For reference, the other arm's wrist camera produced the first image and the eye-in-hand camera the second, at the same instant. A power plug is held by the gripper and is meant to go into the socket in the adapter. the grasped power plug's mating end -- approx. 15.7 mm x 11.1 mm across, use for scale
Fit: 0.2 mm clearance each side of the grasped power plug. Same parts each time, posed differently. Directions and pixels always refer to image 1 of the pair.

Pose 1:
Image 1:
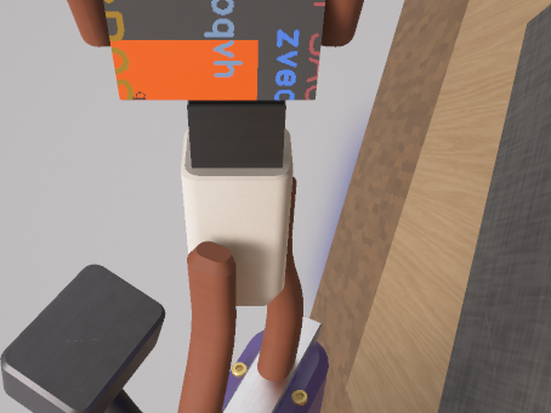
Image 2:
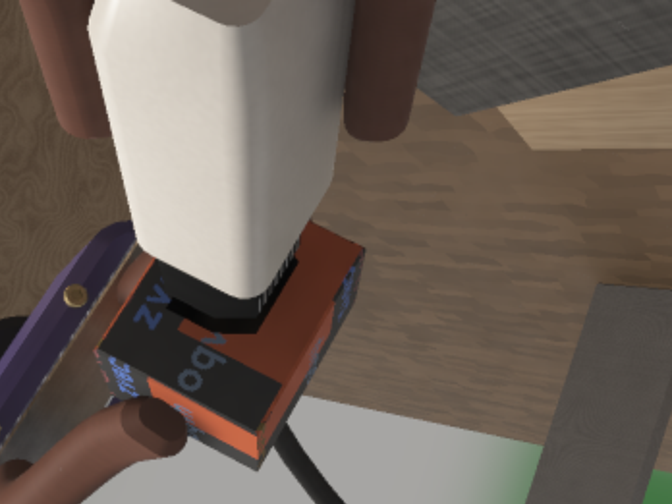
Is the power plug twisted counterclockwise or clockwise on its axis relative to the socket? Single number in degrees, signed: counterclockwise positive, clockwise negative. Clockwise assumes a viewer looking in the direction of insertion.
0.0
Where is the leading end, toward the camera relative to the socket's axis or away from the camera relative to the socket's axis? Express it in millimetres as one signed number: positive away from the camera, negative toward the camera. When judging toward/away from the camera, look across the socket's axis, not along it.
0
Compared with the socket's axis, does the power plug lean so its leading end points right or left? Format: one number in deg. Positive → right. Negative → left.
0.0
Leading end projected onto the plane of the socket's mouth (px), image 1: (236, 63)

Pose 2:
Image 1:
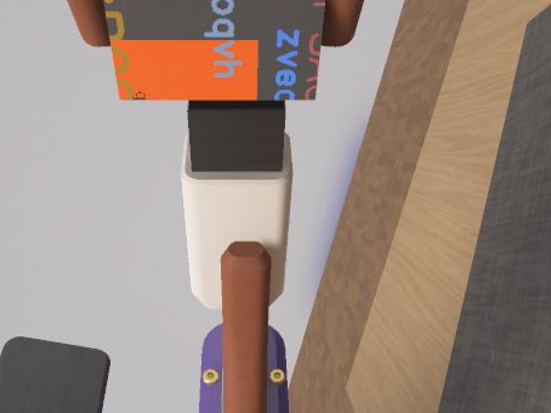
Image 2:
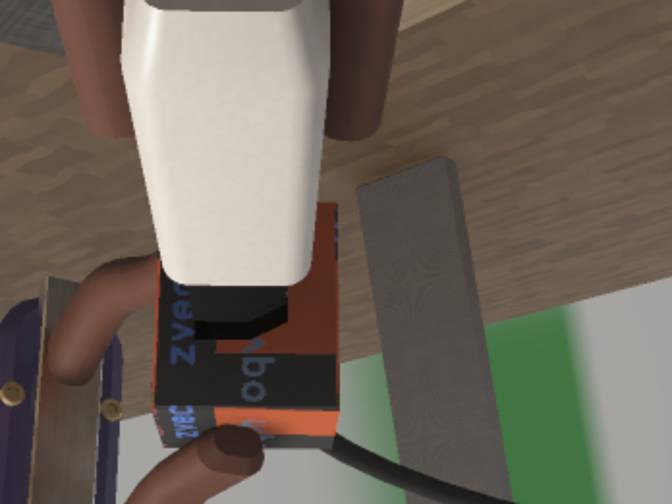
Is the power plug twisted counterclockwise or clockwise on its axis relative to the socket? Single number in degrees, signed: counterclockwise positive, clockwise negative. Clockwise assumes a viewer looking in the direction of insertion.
0.0
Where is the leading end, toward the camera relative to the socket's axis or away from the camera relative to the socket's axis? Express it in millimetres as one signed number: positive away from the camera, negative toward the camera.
0
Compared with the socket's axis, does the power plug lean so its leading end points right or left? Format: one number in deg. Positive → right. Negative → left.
0.0
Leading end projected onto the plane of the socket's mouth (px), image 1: (236, 63)
